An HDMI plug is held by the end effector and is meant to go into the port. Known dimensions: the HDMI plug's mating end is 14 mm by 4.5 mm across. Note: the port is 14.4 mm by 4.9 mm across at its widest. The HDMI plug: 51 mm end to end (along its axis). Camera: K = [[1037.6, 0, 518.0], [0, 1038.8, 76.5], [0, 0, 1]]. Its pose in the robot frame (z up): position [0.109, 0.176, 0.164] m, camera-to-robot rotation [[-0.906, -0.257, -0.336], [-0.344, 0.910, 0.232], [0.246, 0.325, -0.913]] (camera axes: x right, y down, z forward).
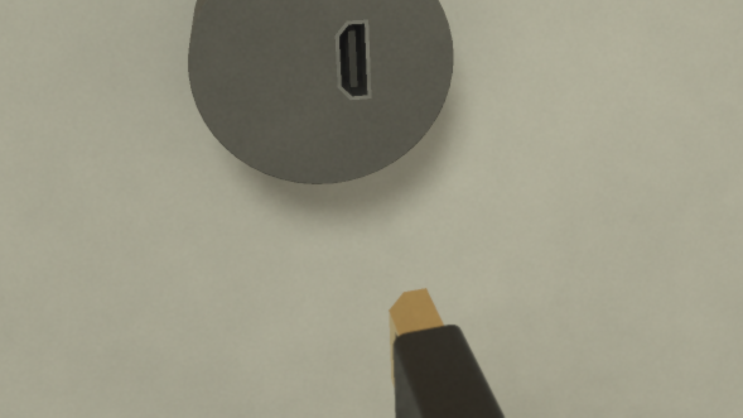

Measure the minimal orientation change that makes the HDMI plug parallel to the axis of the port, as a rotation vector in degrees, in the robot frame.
[0, 5, 0]
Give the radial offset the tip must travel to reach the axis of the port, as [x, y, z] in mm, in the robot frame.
[0.5, -7.6, 0.0]
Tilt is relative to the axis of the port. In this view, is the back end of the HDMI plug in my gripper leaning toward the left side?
No
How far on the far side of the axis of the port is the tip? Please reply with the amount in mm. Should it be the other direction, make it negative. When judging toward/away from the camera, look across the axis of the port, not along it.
6.6
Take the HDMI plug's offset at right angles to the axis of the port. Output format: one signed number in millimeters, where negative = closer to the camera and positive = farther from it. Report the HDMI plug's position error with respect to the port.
6.6
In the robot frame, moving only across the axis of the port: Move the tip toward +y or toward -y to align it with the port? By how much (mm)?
7.6 mm -y
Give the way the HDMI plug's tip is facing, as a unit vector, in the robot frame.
[0.09, 0.00, -1.00]
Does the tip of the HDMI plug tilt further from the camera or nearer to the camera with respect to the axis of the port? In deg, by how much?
2.6° nearer
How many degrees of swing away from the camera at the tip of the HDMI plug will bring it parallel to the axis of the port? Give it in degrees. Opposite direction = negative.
2.6
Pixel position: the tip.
(408, 341)
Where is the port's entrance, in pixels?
(353, 60)
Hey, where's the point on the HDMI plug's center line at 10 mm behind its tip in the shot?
(429, 393)
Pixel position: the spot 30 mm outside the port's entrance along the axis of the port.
(371, 117)
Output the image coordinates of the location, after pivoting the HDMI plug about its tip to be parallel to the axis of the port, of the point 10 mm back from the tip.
(422, 392)
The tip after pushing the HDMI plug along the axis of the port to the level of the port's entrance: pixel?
(343, 97)
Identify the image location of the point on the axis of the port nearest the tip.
(425, 284)
